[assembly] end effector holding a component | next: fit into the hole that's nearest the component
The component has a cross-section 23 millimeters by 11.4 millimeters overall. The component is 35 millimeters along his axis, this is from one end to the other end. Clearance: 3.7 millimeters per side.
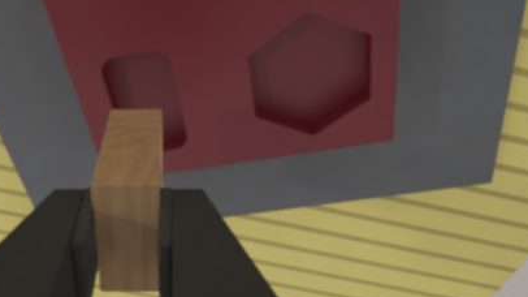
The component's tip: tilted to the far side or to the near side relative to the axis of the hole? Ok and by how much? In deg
Far side, 9°
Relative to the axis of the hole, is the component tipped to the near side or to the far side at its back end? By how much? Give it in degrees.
Near side, 9°
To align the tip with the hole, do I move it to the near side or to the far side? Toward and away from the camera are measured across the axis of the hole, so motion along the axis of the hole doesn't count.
Far side
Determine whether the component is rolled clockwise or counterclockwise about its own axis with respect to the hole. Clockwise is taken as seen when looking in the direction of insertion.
Clockwise
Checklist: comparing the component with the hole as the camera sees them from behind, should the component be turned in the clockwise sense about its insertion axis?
No
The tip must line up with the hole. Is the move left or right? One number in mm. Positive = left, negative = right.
0.3
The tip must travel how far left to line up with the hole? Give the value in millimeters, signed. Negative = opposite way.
0.3
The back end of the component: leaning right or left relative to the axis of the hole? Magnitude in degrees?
Right, 1°
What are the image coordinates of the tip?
[138, 156]
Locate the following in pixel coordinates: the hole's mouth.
[146, 106]
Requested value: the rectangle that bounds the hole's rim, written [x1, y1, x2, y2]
[97, 47, 189, 156]
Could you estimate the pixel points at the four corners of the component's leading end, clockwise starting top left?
[110, 108], [162, 108], [163, 199], [116, 199]
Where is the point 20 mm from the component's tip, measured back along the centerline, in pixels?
[132, 199]
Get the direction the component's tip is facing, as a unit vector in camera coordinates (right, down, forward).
[0.00, -0.53, 0.85]
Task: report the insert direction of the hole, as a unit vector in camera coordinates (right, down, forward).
[0.05, -0.65, 0.76]
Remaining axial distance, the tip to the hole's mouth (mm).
28.9 mm
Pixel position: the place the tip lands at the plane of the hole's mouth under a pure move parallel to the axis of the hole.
[148, 96]
